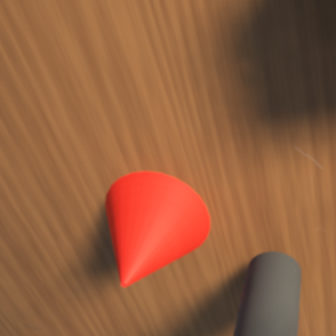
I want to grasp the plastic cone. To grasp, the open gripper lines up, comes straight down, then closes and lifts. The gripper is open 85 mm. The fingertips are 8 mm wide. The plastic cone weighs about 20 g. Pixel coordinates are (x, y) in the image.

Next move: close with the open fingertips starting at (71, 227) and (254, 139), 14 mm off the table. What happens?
A finger catches its edge, and pushes it aside.
